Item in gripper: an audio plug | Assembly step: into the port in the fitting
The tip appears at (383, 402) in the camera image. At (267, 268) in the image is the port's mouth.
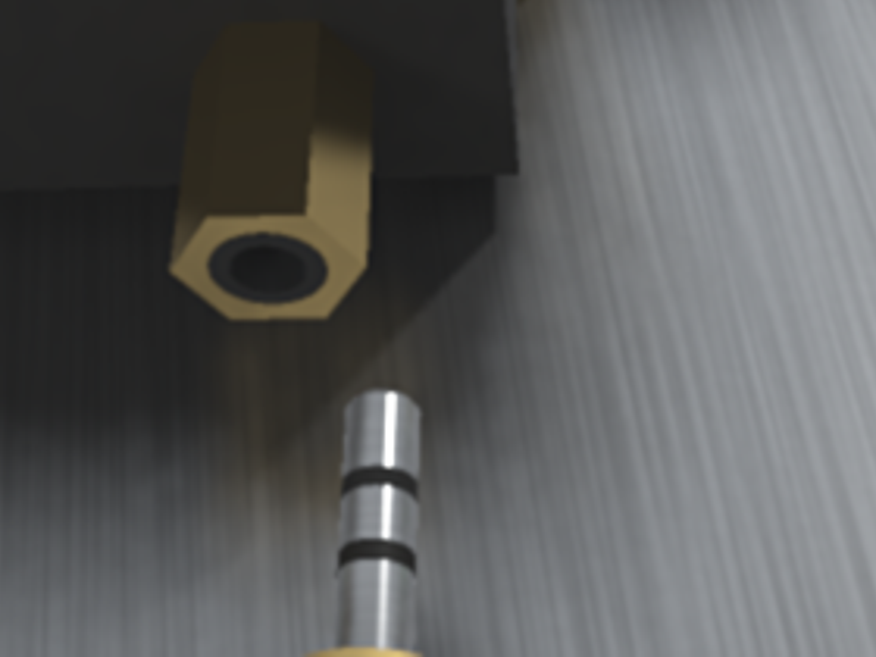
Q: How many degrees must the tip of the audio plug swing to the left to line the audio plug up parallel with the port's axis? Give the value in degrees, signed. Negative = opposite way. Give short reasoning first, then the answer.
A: Tip at (383, 402)
10 mm back along its center line: (375, 606)
If it were straight, that would be at (377, 604)
The difference has a component of 1.9 px to the left
At about 22.67 px/mm, that's 1.9 / 22.67 = 0.1 mm
Its rear end leans asin(0.1 / 10) = 1° that way, so its tip points to the right
Answer: +1
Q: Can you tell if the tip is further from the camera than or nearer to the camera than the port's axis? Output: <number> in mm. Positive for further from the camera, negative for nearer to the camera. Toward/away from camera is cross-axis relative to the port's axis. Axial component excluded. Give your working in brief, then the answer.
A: Tip at (383, 402), port at (267, 268)
Gap along the axis ≈ 7.4 mm
Pushed straight in, it lands at (387, 271)
Its miss has a component of 4.0 px nearer to the camera
Scale that way ≈ 11.77 px/mm
Offset = 4.0 / 11.77 = 0.3 mm
Answer: -0.3
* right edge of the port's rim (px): (306, 271)
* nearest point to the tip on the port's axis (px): (257, 399)
